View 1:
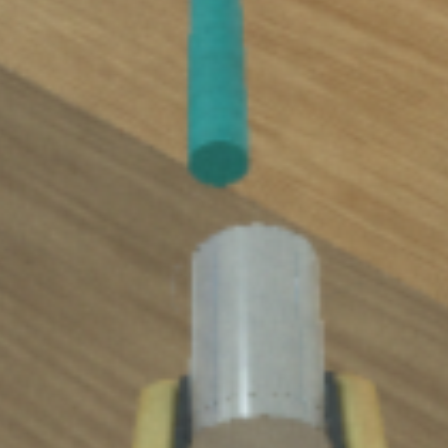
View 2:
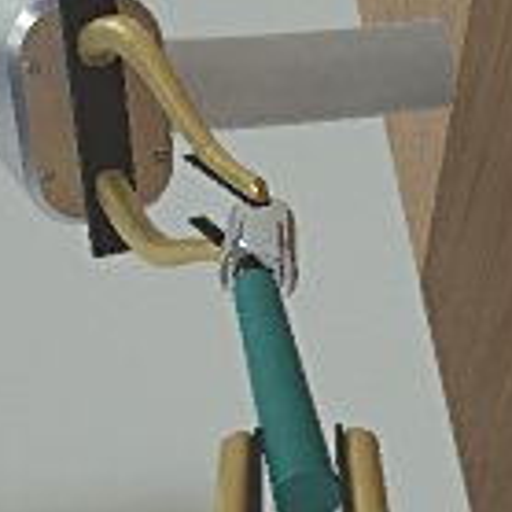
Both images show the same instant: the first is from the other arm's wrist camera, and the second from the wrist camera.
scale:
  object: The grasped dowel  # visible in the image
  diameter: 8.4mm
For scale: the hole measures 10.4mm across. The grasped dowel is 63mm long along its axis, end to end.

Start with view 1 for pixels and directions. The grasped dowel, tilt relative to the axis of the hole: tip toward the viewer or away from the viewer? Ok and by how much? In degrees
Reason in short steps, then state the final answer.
Tip at (219, 164)
30 mm back along its center line: (216, 32)
If it were straight, that would be at (219, 13)
The difference has a component of 18.2 px away from the viewer
At about 4.92 px/mm, that's 18.2 / 4.92 = 3.7 mm
Its rear end leans asin(3.7 / 30) = 7° that way, so its tip points toward the viewer
=> 7° toward
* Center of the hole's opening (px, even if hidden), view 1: (254, 260)
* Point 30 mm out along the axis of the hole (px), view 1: (250, 88)
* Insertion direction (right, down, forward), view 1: [0.05, 0.77, -0.63]
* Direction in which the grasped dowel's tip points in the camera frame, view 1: [0.07, 0.69, -0.72]
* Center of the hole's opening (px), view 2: (258, 275)
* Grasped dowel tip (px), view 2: (255, 290)
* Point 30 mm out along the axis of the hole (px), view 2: (255, 349)
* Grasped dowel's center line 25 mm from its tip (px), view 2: (271, 354)
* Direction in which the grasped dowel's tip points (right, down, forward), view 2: [-0.17, -0.39, 0.90]
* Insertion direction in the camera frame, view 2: [-0.05, -0.42, 0.91]
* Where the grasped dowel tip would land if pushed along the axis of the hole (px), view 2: (257, 255)
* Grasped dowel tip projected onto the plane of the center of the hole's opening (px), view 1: (219, 261)
